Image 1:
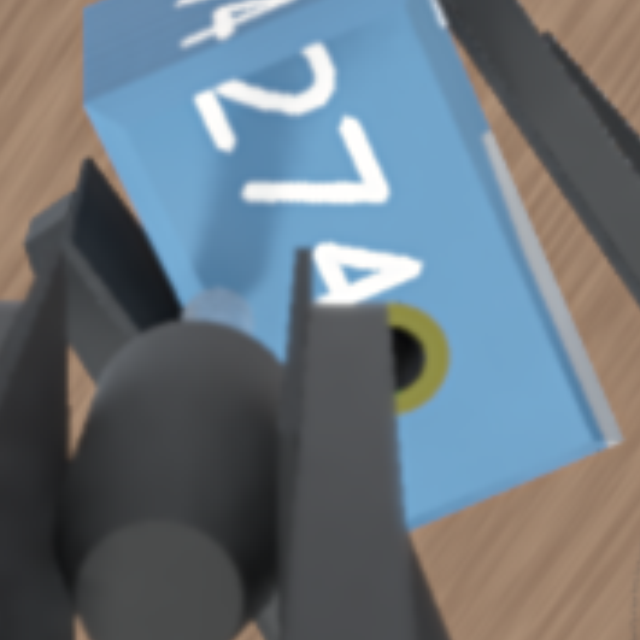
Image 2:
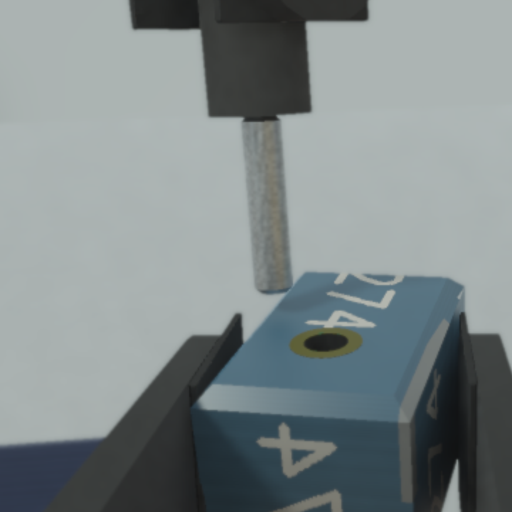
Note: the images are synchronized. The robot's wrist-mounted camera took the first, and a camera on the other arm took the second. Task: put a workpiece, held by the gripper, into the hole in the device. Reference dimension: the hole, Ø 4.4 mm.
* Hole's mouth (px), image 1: (388, 359)
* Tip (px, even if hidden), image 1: (218, 320)
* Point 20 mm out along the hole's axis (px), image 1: (432, 525)
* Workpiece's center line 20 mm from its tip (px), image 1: (194, 435)
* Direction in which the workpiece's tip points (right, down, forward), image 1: [0.01, -0.25, 0.97]
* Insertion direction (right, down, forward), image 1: [-0.10, -0.38, 0.92]
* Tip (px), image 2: (274, 291)
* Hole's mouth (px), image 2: (326, 342)
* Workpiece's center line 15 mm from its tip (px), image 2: (262, 145)
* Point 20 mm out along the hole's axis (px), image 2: (311, 138)
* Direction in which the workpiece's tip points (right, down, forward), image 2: [0.04, 0.97, 0.23]
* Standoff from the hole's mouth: 2 mm
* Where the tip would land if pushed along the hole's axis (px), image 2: (276, 310)
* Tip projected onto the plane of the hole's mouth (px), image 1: (216, 305)
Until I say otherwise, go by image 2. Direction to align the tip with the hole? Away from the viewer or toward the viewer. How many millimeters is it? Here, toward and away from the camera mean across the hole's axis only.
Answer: 9 mm toward
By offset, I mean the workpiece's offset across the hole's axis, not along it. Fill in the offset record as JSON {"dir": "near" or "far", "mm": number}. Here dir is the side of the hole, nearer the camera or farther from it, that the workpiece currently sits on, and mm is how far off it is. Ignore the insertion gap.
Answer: {"dir": "far", "mm": 9}
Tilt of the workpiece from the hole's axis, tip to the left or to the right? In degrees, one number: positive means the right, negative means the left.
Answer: -1
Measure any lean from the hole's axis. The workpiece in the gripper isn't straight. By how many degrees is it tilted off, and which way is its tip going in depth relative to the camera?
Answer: 10°, tip toward the camera
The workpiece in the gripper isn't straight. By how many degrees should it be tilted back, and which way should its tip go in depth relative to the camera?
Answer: 10°, tip away from the camera
